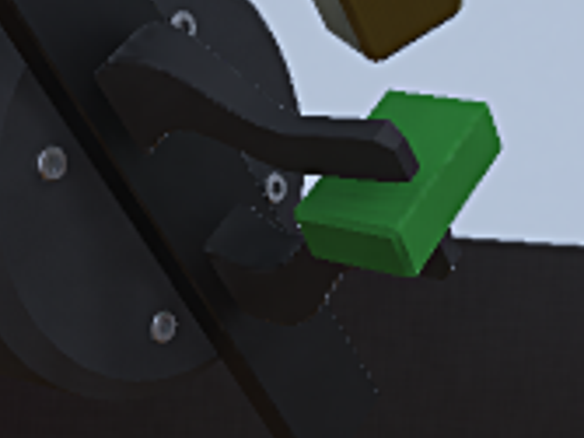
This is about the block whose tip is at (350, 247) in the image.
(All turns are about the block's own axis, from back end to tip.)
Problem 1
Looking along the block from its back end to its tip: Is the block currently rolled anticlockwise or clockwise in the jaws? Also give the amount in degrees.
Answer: anticlockwise, 5°
